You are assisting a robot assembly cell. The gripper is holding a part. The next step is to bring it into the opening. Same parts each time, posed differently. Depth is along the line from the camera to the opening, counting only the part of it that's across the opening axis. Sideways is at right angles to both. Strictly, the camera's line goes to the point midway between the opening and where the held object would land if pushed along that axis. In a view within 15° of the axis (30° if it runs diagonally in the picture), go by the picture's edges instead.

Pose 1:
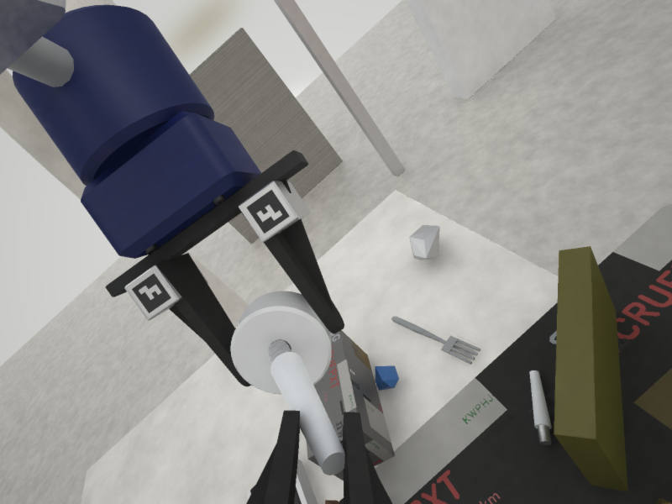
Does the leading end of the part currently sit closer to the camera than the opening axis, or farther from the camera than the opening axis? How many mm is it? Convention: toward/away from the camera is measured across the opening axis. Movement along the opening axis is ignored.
closer, 1.1 mm

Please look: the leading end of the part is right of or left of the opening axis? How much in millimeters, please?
left, 1.0 mm

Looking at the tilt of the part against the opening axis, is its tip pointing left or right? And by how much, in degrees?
left, 21°

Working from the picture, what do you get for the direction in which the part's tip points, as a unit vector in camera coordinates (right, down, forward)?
[-0.36, -0.30, 0.88]

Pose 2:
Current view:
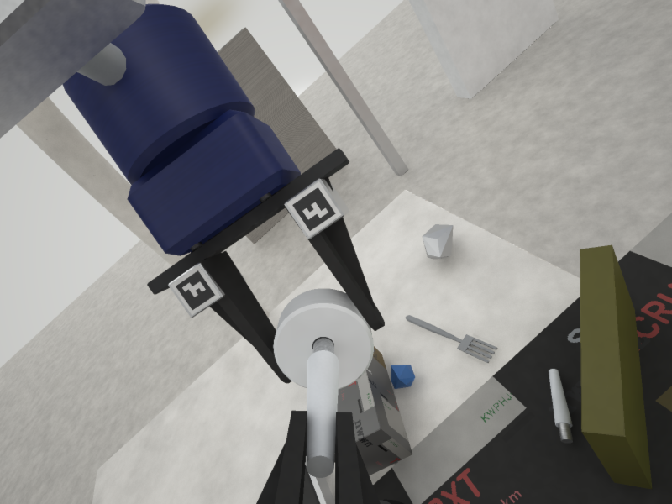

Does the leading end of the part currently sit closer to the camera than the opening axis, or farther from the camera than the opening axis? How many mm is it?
0.0 mm

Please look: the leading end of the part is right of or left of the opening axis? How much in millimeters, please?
right, 0.2 mm

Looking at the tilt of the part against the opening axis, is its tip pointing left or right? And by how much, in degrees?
0°

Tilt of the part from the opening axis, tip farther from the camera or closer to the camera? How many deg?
0°

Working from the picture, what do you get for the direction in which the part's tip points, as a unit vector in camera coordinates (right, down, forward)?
[0.00, -0.31, 0.95]

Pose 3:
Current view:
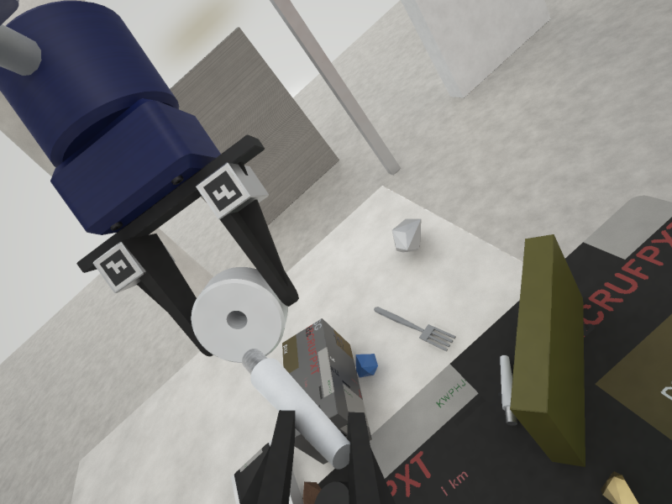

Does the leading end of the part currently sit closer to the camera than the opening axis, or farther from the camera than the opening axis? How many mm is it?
farther, 0.8 mm

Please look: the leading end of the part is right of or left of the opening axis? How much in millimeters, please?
right, 11.2 mm

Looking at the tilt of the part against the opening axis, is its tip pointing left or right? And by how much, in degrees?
left, 31°

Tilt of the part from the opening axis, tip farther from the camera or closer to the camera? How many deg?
farther, 16°

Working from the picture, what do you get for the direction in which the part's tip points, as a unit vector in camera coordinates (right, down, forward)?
[-0.56, -0.24, 0.79]

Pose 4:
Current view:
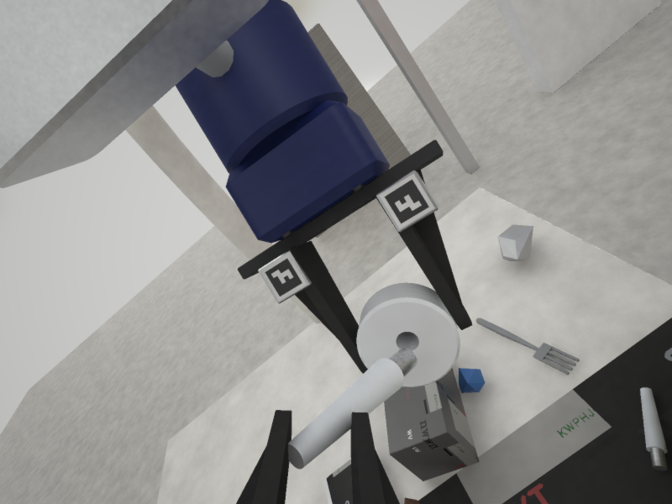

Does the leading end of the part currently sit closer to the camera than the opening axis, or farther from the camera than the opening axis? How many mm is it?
farther, 1.5 mm

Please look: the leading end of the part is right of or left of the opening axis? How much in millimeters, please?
left, 0.1 mm

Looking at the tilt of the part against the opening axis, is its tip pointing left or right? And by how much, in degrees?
right, 32°

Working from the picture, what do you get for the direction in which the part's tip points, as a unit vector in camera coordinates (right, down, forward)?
[0.66, -0.27, 0.70]

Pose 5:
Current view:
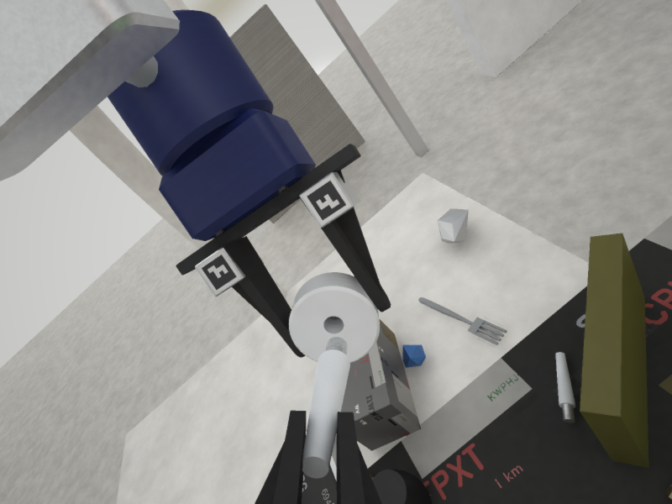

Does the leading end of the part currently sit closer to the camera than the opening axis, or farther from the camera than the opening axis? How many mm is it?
closer, 1.7 mm

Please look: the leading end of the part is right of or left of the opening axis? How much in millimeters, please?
right, 2.1 mm

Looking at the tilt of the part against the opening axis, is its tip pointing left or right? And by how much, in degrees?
right, 4°

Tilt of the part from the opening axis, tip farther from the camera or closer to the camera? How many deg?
farther, 2°

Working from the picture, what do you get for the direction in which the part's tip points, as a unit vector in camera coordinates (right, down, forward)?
[0.12, -0.33, 0.94]

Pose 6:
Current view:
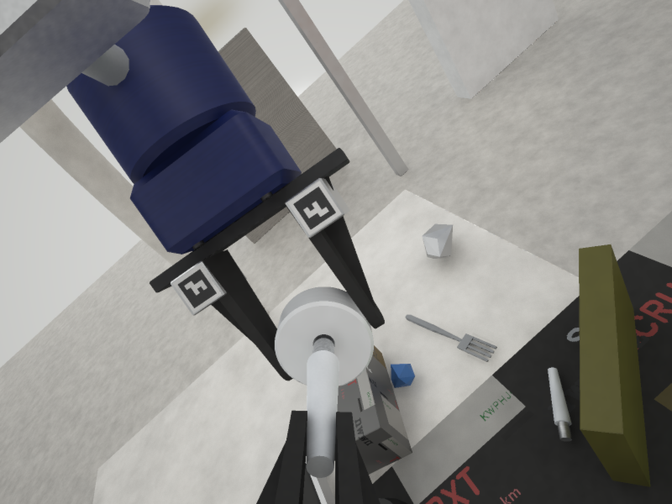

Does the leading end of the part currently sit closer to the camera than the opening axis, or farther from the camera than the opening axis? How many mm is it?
0.0 mm

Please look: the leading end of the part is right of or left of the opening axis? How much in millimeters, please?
0.0 mm

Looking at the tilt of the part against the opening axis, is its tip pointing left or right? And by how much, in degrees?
0°

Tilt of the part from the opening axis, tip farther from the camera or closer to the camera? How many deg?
0°

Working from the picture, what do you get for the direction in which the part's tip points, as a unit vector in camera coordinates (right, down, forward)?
[0.01, -0.31, 0.95]

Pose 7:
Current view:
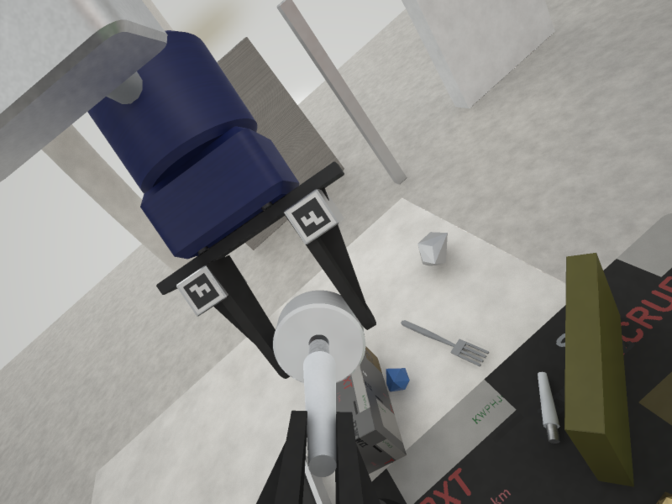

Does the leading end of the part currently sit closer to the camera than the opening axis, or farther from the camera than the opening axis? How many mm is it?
closer, 5.4 mm

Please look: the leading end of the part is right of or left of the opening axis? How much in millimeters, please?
0.0 mm

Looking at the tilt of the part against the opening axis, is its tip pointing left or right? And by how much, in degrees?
left, 2°

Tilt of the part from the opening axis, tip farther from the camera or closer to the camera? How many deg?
0°

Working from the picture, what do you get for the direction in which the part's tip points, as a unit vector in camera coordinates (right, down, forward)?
[-0.04, -0.30, 0.95]

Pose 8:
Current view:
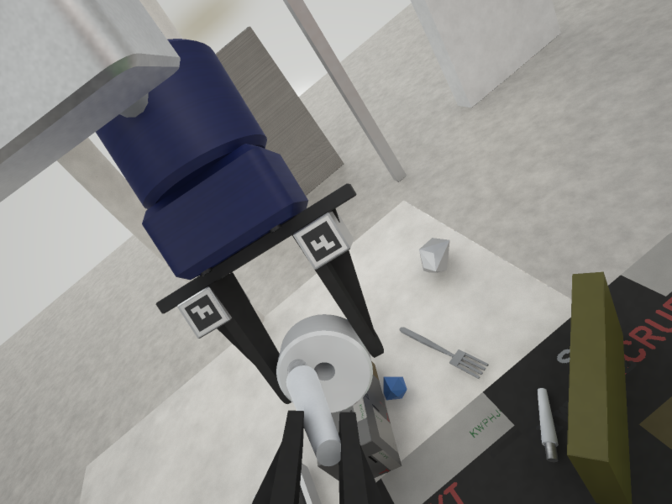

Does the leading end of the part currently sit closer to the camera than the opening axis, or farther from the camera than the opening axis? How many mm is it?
closer, 3.8 mm

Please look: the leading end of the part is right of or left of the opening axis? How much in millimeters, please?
left, 11.2 mm

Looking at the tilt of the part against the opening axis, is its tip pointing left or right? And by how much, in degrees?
left, 12°

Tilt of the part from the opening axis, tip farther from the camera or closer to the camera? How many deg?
farther, 14°

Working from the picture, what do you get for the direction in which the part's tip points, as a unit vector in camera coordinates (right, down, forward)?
[-0.22, -0.09, 0.97]
